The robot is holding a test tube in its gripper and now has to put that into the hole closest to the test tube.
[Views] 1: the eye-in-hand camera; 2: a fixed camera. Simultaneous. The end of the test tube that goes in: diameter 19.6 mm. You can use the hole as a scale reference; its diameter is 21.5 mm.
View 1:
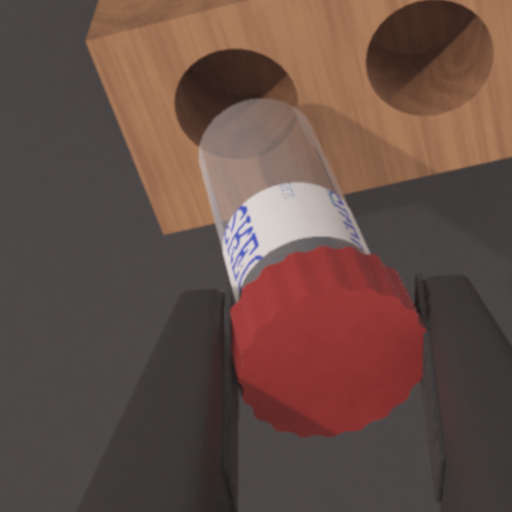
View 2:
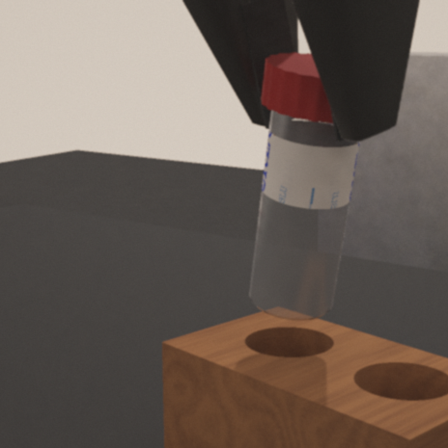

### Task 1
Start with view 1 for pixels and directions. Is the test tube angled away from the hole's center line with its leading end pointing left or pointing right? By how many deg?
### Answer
left, 10.8°
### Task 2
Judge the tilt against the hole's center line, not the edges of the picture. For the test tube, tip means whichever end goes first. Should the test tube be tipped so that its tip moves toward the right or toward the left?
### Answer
Its tip should move toward the right.
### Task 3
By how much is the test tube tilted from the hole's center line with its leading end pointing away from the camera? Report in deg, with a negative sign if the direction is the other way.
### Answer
1.4
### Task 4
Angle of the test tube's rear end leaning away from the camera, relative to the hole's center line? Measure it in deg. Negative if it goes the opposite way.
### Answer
-1.4
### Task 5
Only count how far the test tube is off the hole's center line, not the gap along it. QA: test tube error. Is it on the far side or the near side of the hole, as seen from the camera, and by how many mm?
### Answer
Far side, 1.9 mm
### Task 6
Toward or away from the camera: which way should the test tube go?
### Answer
Toward the camera
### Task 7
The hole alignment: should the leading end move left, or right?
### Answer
left
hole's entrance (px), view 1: (236, 105)
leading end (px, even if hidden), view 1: (256, 149)
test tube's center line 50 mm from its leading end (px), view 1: (324, 337)
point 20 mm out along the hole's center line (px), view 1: (233, 166)
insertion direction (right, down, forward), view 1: [-0.01, -0.60, 0.80]
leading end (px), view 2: (290, 302)
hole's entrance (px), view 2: (289, 341)
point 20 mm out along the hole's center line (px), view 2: (290, 261)
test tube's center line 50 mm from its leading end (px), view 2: (320, 92)
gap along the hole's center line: 11.2 mm
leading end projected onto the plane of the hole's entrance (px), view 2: (289, 347)
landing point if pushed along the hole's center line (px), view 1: (257, 116)
